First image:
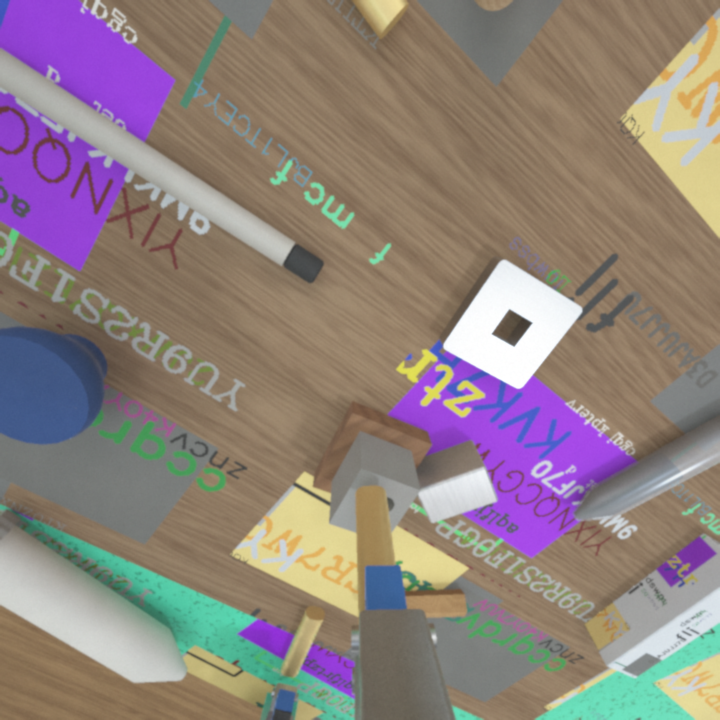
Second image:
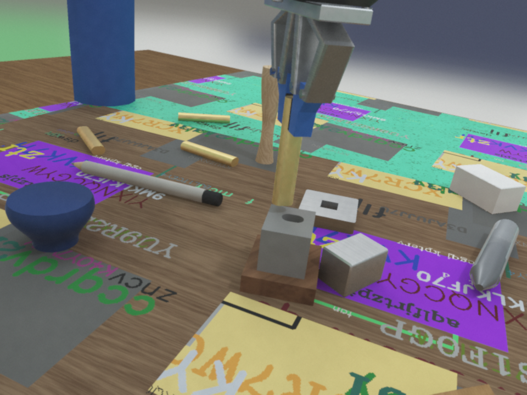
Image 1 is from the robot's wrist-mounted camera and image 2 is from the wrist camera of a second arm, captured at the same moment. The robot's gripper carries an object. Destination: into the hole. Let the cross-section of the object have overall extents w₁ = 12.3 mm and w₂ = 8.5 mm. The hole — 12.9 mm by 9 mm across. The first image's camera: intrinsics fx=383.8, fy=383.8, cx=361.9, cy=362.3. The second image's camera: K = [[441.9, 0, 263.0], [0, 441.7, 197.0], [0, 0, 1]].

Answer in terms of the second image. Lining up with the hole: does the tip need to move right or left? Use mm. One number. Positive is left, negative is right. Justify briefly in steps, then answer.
Tip at (282, 202), hole at (292, 218)
Gap along the axis ≈ 5.1 mm
Pushed straight in, it lands at (281, 210)
Its miss has a component of 12.5 px left
Scale that way ≈ 1.72 px/mm
Offset = 12.5 / 1.72 = 7.3 mm
Answer: -7.3

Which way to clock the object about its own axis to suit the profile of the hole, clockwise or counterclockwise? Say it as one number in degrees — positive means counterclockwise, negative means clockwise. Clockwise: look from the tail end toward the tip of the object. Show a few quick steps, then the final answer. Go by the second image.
Across its tip, its midline runs from (272, 203) to (292, 202)
Matched to the hole, that would run from (272, 201) to (292, 204)
So it's rolled about 25° counterclockwise
Answer: -25

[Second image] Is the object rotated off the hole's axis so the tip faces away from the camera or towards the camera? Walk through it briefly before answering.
Tip at (282, 202)
30 mm back along its center line: (288, 154)
If it were straight, that would be at (288, 154)
The difference has a component of 0.5 px away from the camera
At about 0.61 px/mm, that's 0.5 / 0.61 = 0.8 mm
Its tail end leans asin(0.8 / 30) = 2° that way, so its tip points towards the camera
Answer: Towards

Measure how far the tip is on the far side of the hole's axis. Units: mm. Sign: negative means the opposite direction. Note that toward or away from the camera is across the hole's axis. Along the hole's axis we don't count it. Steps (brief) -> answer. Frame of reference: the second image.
The second image: tip at (282, 202), hole at (292, 218)
The first image: tip at (370, 494), hole at (379, 503)
Let g be the gap along the axis, d the offset away from the second image's camera, and s the offset to the right in the second image
s ≈ -7.3 mm
In the second image it looks 7.9 mm out along the axis: 0.89 g + 0.47 d + 0.01 s = 7.9
In the first image it looks -3.7 mm out along the axis: 0.69 g - 0.65 d + 0.32 s = -3.7
Solving: g = 5.0 mm, d = 7.4 mm
Answer: 7.4

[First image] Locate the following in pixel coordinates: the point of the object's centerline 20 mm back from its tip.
(374, 534)

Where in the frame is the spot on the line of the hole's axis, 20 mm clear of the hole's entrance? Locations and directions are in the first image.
(383, 543)

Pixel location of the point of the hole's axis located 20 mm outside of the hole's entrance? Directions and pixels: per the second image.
(297, 186)

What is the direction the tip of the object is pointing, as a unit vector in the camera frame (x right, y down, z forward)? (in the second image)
[-0.11, 0.91, 0.41]

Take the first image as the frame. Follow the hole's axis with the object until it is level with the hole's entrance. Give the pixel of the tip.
(370, 485)

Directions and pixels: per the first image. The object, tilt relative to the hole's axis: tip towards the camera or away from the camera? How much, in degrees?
1 degree away
